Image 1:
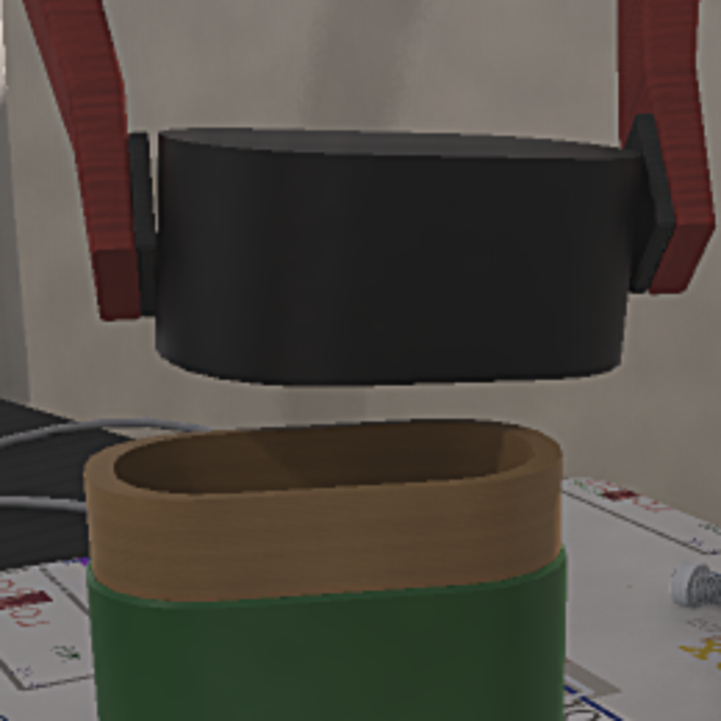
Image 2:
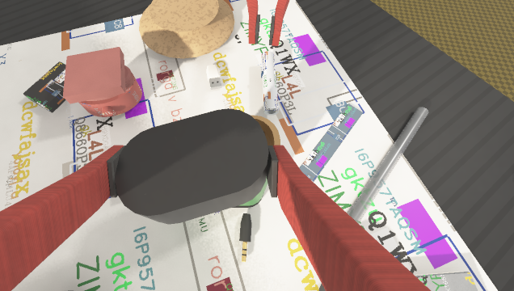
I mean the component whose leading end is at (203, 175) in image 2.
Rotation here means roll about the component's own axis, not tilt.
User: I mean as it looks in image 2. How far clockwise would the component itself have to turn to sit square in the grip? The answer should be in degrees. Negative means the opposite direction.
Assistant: 15

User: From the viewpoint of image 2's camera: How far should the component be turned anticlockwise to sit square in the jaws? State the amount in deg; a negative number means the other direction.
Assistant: -15
